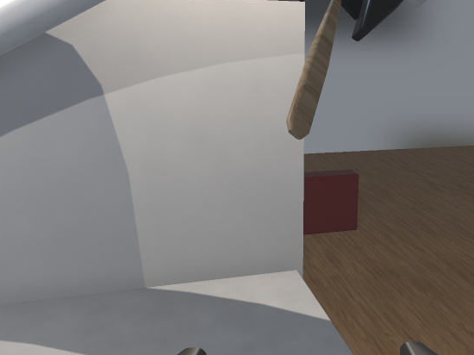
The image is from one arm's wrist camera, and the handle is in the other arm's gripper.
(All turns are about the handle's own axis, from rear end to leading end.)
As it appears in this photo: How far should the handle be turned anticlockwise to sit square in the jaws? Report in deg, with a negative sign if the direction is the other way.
12.9
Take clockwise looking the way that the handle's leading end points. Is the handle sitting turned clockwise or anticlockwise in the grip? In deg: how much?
12.9° anticlockwise
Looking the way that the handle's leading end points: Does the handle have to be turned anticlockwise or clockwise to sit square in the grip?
clockwise
